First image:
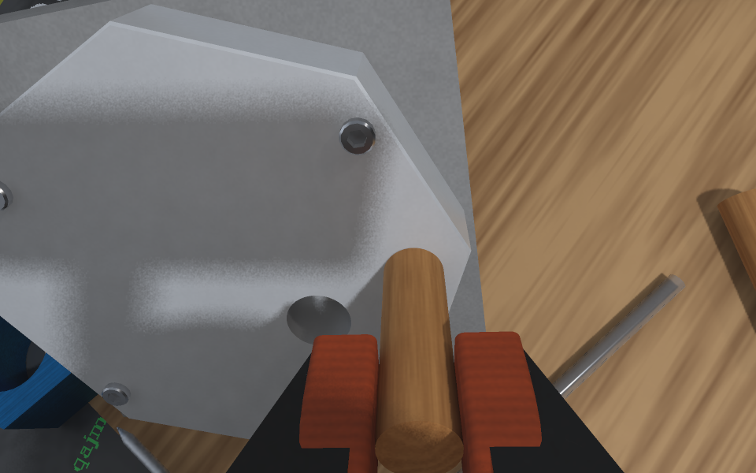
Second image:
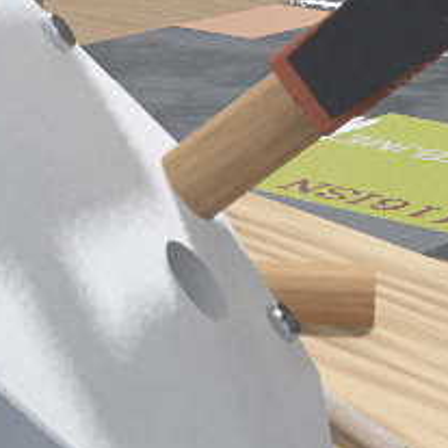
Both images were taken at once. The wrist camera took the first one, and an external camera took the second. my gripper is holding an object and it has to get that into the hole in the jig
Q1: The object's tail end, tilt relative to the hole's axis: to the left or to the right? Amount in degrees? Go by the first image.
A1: 0 degrees

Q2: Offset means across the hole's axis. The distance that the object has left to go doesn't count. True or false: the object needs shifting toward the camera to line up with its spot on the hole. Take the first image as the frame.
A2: False
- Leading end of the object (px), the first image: (413, 273)
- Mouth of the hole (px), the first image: (318, 321)
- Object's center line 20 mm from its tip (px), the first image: (415, 342)
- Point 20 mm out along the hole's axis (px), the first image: (303, 393)
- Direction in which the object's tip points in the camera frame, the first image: [0.04, -0.53, 0.85]
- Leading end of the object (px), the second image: (187, 187)
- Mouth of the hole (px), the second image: (197, 281)
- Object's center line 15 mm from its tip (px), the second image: (264, 129)
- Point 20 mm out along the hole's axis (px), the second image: (309, 200)
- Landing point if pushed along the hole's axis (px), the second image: (186, 187)
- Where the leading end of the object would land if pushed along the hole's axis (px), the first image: (413, 272)

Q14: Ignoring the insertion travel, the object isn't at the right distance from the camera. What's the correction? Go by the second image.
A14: Bring it closer to the camera.

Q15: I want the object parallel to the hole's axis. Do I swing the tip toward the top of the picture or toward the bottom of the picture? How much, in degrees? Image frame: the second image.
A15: 0 degrees
